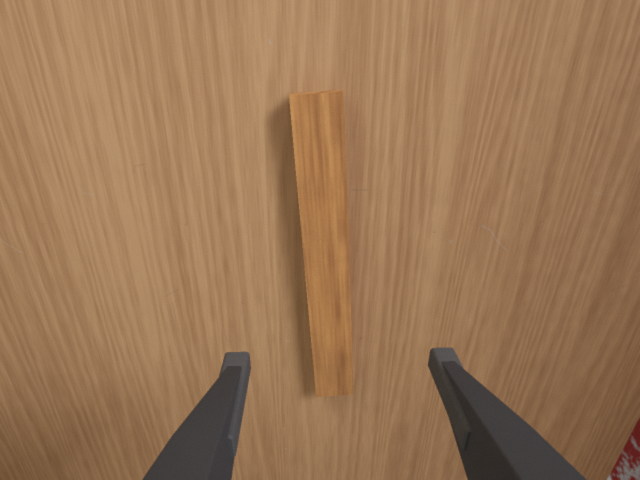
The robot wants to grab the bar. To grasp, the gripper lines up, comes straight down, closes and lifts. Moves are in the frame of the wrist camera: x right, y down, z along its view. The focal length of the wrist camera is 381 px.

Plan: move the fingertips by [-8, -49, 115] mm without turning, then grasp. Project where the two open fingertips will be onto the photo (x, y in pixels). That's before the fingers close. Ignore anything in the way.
[271, 220] and [361, 219]

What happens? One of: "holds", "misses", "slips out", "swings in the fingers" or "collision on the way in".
misses

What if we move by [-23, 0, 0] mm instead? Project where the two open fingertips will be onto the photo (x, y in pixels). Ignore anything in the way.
[176, 360] and [355, 356]

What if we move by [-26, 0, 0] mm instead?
[164, 360] and [343, 356]
